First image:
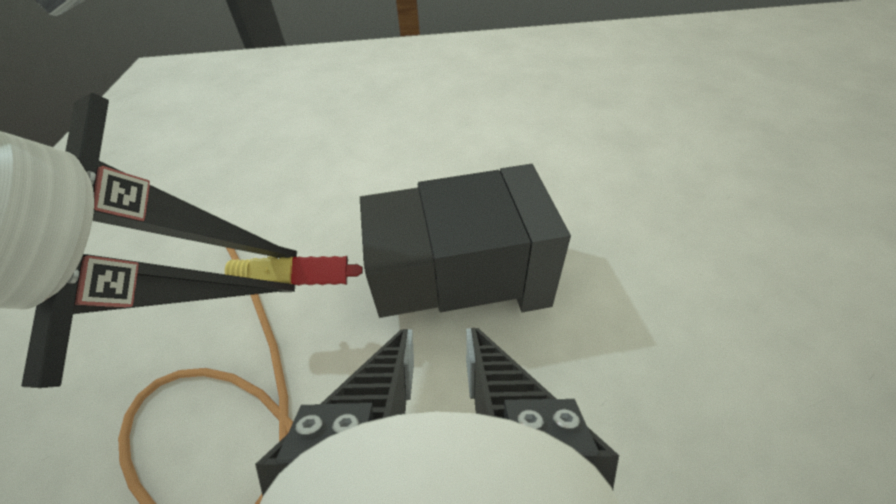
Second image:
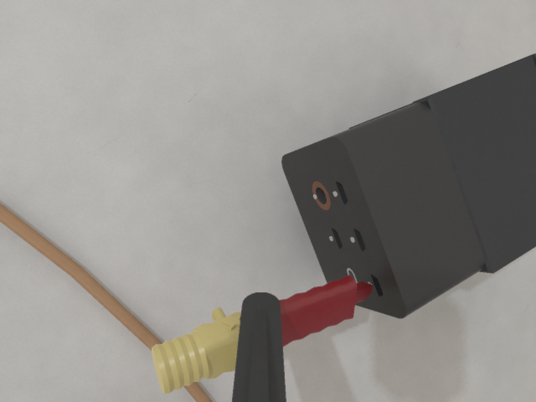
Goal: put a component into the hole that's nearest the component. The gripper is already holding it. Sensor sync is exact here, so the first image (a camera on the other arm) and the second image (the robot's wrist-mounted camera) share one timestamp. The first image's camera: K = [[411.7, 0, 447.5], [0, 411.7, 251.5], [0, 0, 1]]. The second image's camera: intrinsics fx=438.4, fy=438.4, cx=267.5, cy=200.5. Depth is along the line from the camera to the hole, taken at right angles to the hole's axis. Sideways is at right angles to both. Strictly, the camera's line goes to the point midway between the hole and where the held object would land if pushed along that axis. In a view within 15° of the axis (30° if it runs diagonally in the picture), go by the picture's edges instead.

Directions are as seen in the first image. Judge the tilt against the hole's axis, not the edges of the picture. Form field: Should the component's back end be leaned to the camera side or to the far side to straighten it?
The back end should be leaned 4° to the camera side.
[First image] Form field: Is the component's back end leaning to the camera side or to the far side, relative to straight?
The back end leans 4° to the far side.
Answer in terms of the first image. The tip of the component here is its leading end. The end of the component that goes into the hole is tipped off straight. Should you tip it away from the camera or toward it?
away
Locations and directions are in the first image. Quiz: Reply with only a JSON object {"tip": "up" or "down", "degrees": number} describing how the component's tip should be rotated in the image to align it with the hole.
{"tip": "up", "degrees": 9}
